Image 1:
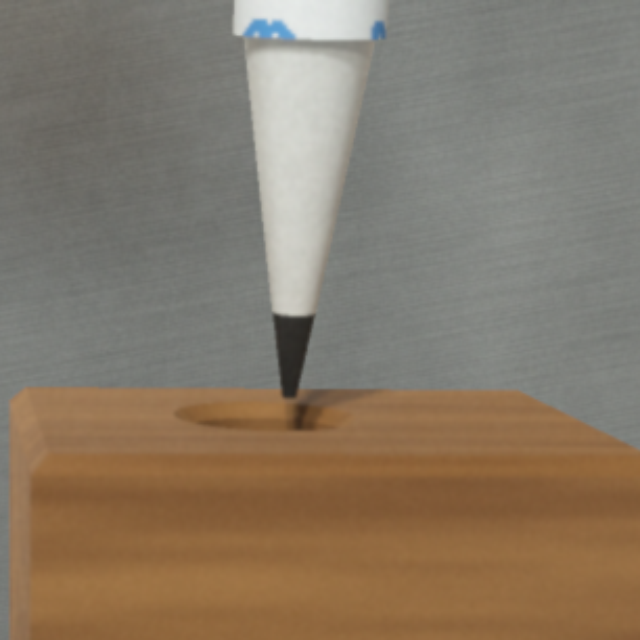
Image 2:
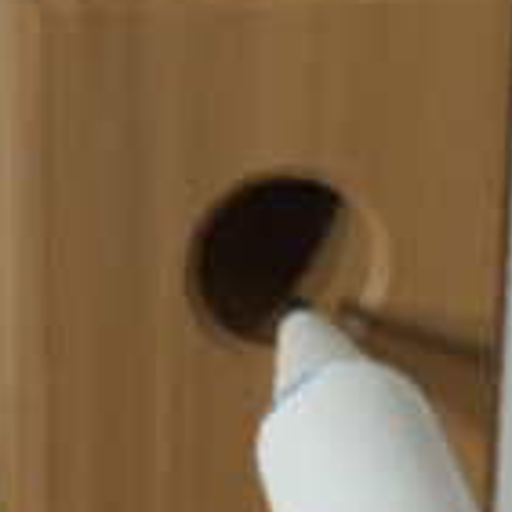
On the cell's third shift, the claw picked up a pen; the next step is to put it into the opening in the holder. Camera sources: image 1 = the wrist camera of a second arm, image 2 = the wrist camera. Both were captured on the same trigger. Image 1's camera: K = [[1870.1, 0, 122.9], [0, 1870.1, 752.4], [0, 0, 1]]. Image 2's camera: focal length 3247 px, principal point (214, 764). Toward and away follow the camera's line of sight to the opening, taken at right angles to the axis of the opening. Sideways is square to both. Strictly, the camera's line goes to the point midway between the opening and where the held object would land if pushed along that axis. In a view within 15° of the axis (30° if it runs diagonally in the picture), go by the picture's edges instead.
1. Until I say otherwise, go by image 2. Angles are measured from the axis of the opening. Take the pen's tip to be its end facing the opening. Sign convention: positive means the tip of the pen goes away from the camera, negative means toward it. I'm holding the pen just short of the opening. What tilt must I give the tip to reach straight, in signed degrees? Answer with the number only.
-2

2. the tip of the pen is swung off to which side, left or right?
right

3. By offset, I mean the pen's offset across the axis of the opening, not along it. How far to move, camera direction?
1 mm toward the camera.

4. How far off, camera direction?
1 mm too far from the camera.

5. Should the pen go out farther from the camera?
No

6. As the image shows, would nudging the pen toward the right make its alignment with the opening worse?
No

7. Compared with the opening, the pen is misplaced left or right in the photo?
Left

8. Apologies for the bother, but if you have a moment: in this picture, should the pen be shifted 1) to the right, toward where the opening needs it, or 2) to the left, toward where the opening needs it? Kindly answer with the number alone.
1
